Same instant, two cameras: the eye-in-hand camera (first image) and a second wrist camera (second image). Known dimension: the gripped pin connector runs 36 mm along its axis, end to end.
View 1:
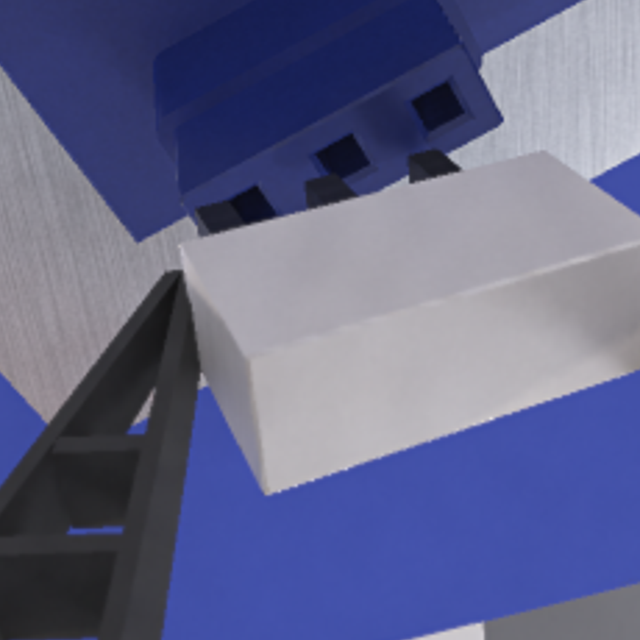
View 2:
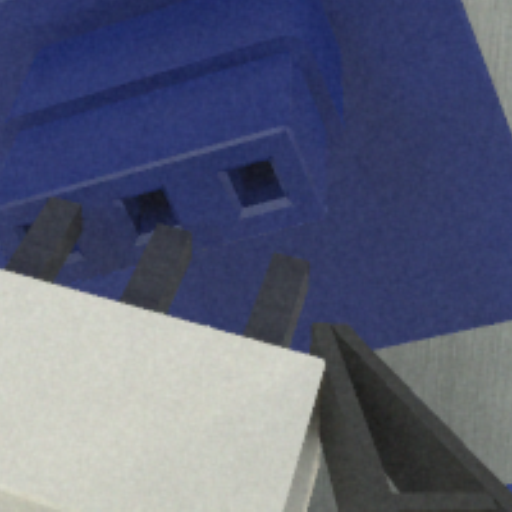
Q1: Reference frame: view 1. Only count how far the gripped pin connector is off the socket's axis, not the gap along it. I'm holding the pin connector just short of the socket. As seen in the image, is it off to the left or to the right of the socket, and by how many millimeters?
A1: To the left, 3.3 mm

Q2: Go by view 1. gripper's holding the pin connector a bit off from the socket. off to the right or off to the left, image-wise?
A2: to the left

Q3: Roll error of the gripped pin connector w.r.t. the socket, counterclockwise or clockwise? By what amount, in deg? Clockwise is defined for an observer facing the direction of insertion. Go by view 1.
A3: 24° clockwise

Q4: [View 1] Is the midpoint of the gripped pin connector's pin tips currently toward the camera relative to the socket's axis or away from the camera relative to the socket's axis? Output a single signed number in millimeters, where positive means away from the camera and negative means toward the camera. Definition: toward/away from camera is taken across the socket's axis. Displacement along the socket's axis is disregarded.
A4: 0.0

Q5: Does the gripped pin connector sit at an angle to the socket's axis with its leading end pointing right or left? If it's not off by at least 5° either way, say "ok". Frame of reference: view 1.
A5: Left

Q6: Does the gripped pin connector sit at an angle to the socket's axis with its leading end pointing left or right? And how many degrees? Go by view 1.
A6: 13° left
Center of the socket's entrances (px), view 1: (344, 161)
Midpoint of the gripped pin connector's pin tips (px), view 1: (321, 192)
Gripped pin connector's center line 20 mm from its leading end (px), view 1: (394, 273)
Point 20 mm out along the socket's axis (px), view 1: (377, 262)
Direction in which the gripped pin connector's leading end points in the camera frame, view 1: [-0.39, -0.32, 0.86]
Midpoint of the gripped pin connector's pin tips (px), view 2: (174, 241)
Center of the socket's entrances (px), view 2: (149, 216)
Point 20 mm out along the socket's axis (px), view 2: (120, 346)
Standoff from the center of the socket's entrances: 4.6 mm
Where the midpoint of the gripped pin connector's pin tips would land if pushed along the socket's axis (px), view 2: (179, 214)
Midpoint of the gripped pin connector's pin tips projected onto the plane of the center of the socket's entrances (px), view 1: (315, 171)

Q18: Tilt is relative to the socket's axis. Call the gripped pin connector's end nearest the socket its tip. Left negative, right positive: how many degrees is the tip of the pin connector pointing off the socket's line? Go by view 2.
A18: 11°

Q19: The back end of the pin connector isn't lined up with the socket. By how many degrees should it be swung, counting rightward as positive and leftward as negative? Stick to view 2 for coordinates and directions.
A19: +11°
